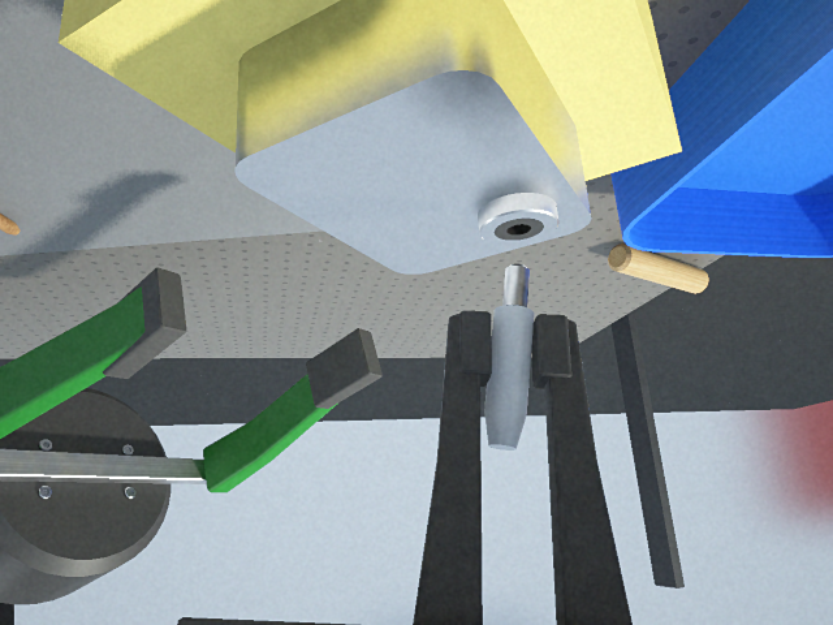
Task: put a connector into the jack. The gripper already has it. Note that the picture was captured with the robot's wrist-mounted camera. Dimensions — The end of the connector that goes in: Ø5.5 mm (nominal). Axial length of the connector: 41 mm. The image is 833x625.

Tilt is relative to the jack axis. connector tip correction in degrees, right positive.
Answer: -10.6

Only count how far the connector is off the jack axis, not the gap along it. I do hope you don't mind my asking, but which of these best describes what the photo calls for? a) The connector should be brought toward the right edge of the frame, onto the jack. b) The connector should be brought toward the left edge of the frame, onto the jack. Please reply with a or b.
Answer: a

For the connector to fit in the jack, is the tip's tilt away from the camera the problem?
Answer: Yes

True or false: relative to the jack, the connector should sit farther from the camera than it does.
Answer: True

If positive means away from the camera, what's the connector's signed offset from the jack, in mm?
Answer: -6 mm

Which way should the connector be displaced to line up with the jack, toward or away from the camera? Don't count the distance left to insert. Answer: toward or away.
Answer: away
